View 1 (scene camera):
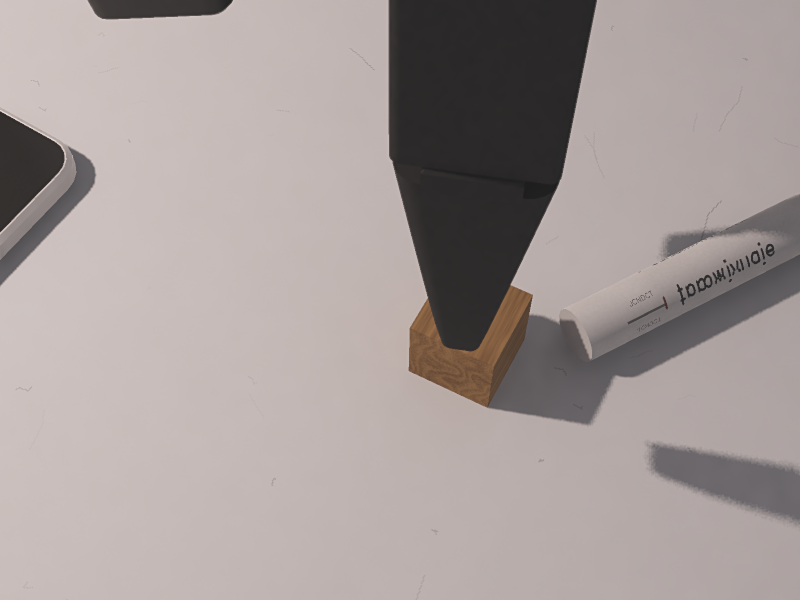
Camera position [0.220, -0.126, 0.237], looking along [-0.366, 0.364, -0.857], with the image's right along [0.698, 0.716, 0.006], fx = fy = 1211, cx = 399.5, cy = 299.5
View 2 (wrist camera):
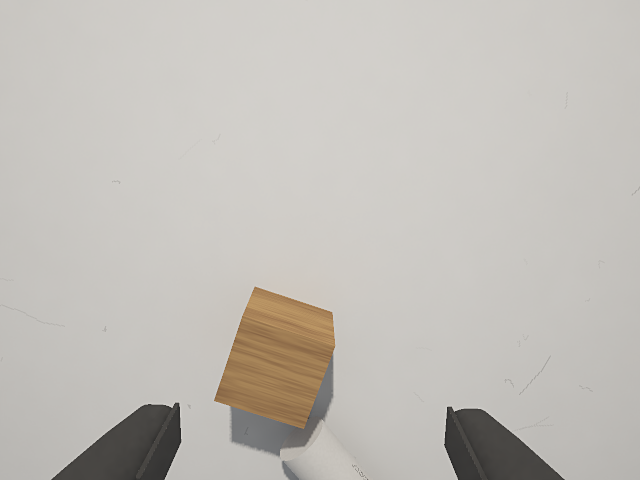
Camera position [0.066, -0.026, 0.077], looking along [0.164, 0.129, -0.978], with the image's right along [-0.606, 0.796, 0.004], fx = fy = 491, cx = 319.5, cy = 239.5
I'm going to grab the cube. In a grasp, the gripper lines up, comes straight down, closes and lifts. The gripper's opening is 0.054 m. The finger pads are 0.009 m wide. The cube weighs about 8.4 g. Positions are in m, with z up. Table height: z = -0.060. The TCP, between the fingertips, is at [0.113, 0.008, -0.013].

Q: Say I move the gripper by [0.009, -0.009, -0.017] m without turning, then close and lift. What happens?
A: The fingers miss it, and close on air.

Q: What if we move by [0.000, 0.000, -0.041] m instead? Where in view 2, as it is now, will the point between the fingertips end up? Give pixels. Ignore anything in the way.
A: [313, 341]

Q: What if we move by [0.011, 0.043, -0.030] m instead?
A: [413, 474]

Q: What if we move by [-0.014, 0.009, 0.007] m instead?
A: [394, 420]

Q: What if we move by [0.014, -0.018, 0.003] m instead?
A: [195, 434]
